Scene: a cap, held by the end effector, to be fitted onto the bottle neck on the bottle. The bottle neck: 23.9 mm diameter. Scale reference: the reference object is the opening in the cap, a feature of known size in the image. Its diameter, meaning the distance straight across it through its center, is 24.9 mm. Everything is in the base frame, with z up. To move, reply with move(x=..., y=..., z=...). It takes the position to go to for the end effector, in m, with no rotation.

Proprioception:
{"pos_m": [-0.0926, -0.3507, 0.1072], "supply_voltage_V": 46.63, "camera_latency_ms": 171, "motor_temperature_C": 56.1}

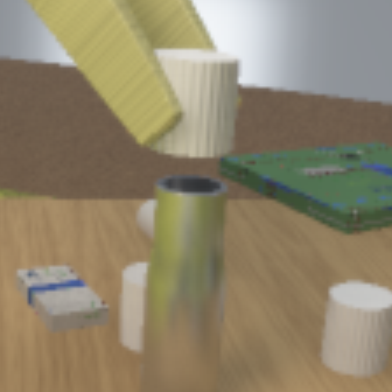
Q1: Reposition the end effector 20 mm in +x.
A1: move(x=-0.0726, y=-0.3507, z=0.1072)
